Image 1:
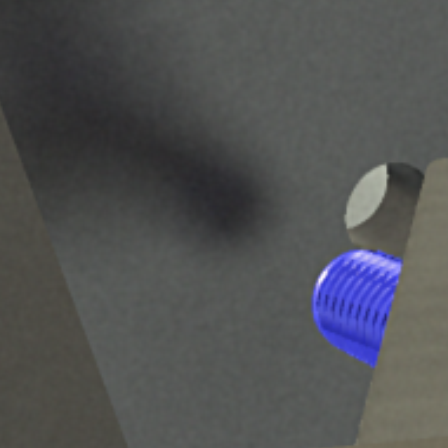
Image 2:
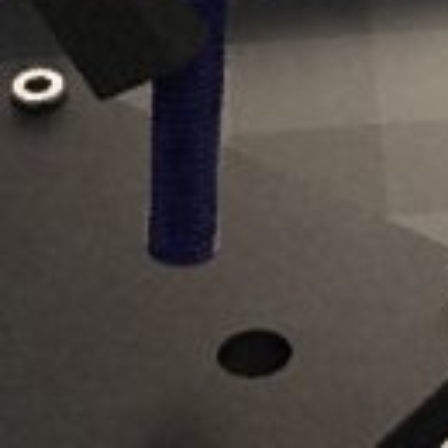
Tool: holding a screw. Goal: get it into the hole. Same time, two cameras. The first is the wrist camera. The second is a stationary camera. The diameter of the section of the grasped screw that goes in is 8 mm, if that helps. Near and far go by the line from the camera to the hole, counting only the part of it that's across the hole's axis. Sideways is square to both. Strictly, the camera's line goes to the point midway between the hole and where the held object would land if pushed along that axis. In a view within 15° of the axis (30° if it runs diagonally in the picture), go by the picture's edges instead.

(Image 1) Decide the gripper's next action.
Tilt the screw's back end 5 deg down in the image and 7 deg farther from the camera, pivoting on its tip. Shift the screw 7.1 mm up in the image and 5.6 mm farther from the camera. Then guide it straight in.

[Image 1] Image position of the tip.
[359, 299]

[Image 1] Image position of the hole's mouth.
[390, 211]

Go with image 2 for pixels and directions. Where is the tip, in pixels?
[181, 250]

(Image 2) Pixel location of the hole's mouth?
[254, 353]

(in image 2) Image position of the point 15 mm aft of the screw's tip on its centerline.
[186, 130]

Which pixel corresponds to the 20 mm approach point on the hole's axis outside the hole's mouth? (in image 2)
[244, 210]

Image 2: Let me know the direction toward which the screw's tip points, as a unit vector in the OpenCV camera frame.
[-0.08, 0.91, 0.40]

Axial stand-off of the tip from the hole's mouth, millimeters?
10.7 mm

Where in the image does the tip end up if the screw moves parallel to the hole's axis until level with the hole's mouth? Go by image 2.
[188, 325]

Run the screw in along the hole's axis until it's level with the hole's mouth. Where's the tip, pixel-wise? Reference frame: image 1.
[293, 253]
